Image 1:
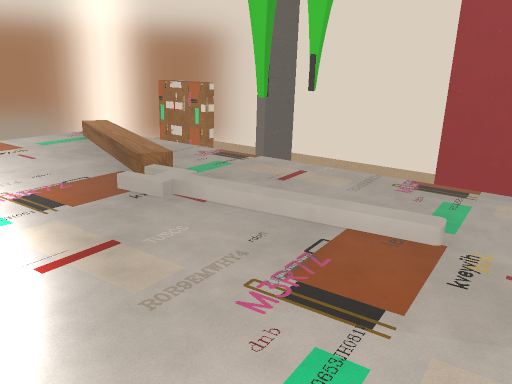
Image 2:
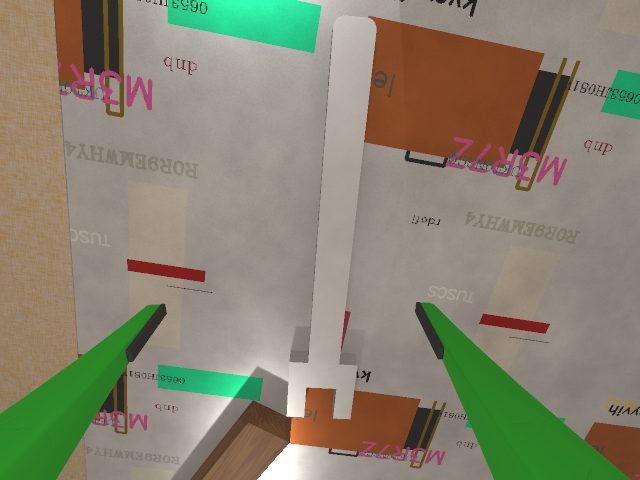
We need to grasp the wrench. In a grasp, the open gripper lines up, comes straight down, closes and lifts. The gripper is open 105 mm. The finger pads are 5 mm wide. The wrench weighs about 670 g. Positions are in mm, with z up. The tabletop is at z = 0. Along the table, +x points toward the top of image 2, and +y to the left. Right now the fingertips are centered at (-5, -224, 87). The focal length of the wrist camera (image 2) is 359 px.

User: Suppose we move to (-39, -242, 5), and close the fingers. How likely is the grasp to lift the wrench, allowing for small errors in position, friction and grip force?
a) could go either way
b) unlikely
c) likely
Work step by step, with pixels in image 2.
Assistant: Open fingertips: (248, 287) and (404, 286)
Their height above the table: 5 mm
Way in: clear.
The fingers overlap it by 8 mm from their tips.
Width at the pads: 21 mm
Once gripped, the pads press on it about 5° from head-on.
Weight: about 670 g
Center of mass: (331, 271), 12 mm horizontally from the middle of where it's gripped
The pads can hold that.
Answer: c

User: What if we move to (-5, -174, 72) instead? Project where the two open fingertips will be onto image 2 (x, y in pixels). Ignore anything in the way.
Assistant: (69, 291) and (298, 289)

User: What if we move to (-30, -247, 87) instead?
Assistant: (227, 356) and (461, 354)
